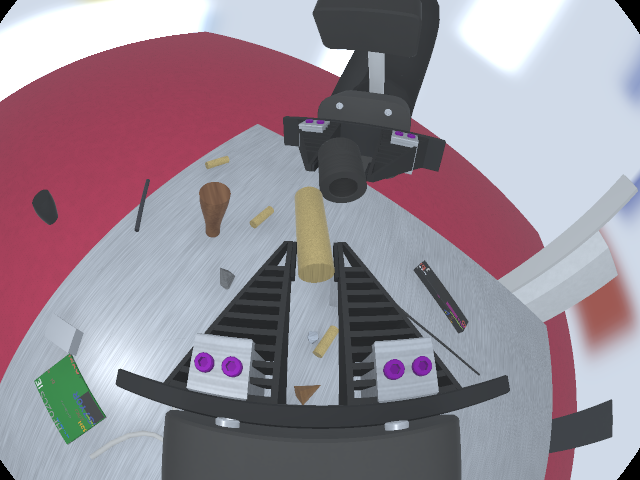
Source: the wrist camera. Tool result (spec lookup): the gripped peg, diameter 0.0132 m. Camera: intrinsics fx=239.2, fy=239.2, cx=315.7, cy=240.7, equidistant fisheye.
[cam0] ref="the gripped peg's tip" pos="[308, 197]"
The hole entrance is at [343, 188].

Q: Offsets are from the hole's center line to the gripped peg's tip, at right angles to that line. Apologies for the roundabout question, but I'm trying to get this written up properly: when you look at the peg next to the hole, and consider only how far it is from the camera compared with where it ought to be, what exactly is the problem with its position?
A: It's too far from the camera
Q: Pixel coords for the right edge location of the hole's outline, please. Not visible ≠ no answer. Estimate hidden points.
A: [357, 188]
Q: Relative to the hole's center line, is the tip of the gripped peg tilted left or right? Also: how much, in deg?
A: Left, 4.8°
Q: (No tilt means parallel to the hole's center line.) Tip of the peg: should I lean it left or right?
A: Right.
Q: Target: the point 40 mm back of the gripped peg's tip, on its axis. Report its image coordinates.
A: [316, 270]
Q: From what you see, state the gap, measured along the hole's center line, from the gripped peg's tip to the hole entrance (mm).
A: 1 mm
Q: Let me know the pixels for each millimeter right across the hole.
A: 2.2
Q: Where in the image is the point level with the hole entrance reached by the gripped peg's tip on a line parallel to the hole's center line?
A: [308, 195]
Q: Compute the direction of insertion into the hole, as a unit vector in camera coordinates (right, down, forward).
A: [-0.02, -0.88, 0.48]
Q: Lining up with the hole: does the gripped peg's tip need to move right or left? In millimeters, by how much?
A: Right, 16 mm
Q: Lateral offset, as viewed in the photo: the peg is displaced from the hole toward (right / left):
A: Left
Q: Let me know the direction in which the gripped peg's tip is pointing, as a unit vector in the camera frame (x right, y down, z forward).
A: [-0.09, -0.77, 0.63]
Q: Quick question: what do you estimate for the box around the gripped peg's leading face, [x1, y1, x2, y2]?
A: [294, 186, 322, 207]
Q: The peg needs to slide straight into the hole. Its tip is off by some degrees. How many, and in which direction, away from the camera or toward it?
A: 10.1 degrees, away from the camera.
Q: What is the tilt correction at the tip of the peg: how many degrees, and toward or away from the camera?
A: 10.1° toward the camera
